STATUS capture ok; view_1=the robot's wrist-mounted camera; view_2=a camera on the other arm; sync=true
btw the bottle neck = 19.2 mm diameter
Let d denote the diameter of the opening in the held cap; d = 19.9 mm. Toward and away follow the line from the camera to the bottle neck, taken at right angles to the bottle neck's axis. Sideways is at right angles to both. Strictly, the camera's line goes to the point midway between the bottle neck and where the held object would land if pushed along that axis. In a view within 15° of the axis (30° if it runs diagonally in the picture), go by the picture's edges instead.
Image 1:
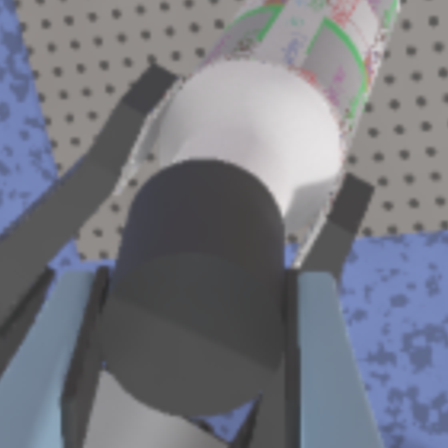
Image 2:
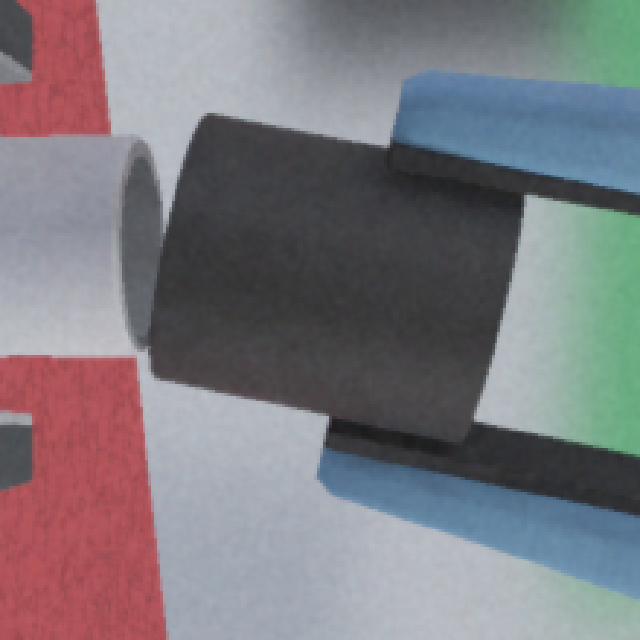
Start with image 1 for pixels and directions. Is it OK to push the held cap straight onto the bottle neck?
No. Tilt the held cap's tail end 10.4 degrees left and 5.7 degrees farther from the camera, pivoting on its leading end. Then guide it straight on.
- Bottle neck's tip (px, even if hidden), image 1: (210, 220)
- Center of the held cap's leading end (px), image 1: (205, 230)
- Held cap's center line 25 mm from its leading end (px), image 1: (193, 328)
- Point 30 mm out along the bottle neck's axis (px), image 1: (147, 334)
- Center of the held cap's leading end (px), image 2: (180, 247)
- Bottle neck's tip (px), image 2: (142, 247)
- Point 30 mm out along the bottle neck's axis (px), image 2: (495, 246)
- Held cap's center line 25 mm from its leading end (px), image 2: (466, 305)
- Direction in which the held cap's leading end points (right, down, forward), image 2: [-0.97, -0.21, 0.10]
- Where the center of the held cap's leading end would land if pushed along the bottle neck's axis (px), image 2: (143, 247)
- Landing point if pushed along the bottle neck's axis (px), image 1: (211, 219)
